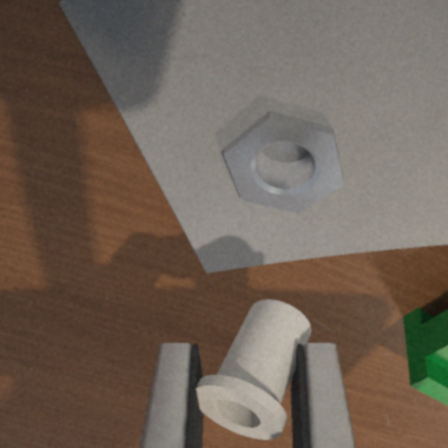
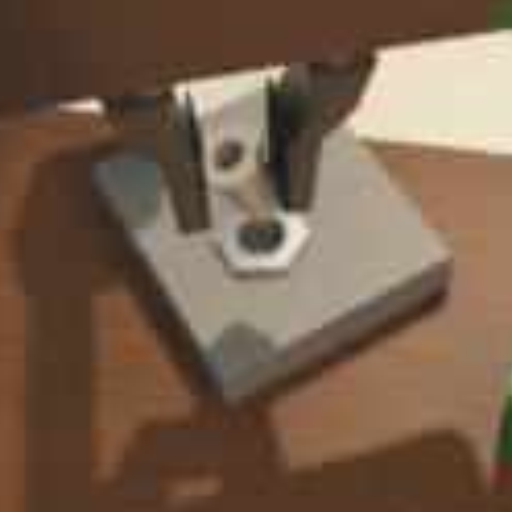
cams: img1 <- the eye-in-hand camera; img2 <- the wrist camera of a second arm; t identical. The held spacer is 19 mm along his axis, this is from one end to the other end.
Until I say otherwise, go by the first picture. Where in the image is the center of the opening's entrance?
(285,169)
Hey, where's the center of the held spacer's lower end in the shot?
(280,321)
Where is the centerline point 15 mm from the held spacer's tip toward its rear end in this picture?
(247,391)
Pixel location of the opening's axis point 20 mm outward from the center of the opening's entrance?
(283,240)
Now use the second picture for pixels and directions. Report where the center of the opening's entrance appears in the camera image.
(260,233)
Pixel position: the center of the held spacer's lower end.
(263,200)
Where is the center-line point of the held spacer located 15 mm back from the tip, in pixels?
(235,165)
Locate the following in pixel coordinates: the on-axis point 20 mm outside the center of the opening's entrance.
(253,184)
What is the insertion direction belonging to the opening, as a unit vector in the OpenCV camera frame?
[0.02, 0.58, 0.82]
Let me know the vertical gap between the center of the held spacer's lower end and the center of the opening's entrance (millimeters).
29 mm
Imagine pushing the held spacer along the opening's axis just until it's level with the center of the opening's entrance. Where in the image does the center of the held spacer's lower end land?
(272,271)
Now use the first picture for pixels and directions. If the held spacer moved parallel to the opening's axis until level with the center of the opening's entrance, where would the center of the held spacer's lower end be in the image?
(284,212)
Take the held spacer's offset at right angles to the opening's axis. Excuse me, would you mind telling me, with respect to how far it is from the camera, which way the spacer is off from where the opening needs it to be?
Too far from the camera
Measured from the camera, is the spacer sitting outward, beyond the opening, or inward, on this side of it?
Outward
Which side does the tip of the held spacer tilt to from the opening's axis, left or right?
right
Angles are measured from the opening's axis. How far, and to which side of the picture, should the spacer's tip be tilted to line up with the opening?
19° to the left
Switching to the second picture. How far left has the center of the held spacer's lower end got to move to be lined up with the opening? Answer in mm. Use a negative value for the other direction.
2
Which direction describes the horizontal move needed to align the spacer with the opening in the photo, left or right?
Left
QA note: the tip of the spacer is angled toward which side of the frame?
Right
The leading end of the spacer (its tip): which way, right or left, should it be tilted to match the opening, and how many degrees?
Left, 19°
